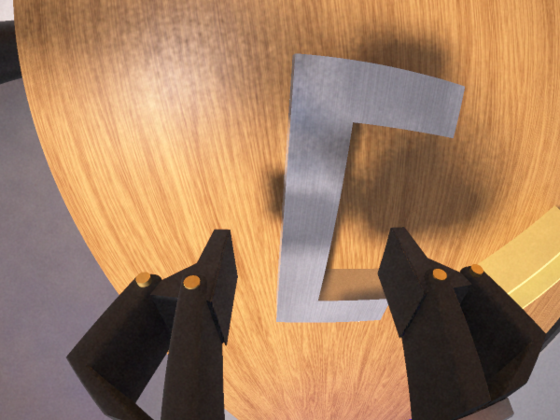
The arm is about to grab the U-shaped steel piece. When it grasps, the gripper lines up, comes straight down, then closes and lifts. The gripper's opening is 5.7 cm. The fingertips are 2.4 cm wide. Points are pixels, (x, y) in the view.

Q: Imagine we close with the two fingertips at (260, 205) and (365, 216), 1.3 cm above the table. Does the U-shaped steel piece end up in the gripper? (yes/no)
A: yes
